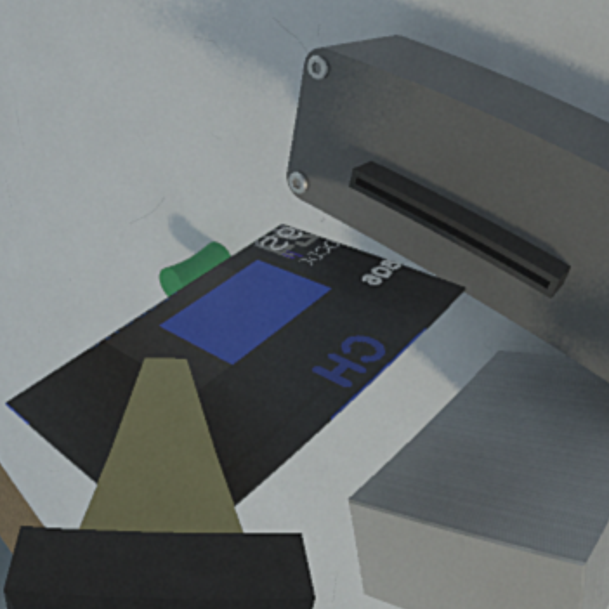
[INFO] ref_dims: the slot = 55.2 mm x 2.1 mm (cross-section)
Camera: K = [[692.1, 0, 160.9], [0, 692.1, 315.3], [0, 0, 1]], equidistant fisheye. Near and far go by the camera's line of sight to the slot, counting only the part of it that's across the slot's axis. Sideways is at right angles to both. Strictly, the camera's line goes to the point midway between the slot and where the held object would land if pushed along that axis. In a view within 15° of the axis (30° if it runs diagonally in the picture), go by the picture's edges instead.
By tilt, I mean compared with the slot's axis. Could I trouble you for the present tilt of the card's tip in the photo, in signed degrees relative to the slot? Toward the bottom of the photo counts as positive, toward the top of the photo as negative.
-5.0°
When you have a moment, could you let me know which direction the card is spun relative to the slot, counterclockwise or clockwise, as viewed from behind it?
Counterclockwise
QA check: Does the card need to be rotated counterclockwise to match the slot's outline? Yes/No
No
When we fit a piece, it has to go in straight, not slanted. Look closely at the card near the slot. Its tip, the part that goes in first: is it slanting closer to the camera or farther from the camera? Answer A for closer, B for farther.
A
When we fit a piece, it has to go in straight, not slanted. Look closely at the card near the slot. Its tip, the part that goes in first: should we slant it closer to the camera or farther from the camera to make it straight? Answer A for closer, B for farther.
B
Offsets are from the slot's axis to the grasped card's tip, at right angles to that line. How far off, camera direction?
16 mm too far from the camera.
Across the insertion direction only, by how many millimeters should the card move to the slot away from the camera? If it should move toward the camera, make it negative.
-16 mm
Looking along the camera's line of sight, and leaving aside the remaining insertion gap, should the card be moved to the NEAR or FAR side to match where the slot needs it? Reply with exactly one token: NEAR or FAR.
NEAR
